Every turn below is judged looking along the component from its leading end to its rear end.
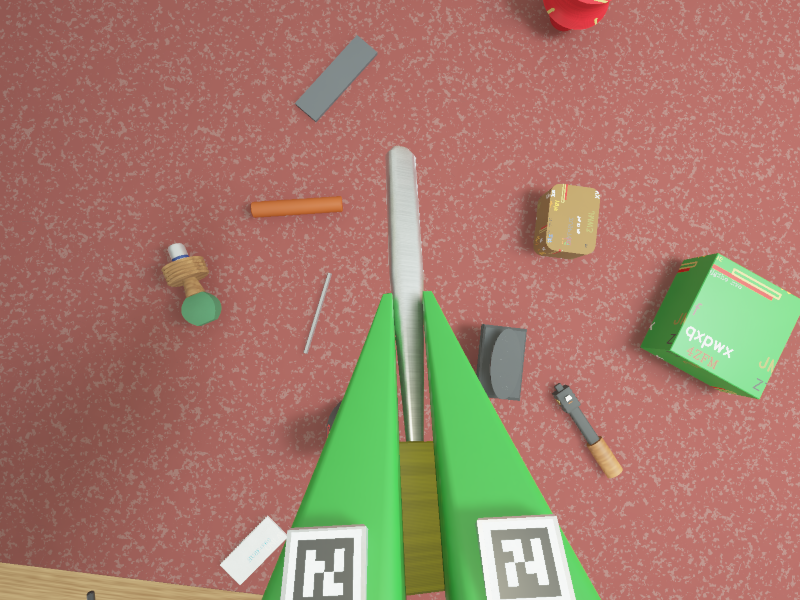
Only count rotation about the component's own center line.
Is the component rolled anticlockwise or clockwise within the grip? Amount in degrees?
Anticlockwise, 20°
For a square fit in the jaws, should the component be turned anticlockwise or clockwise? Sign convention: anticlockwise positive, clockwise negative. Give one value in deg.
-20
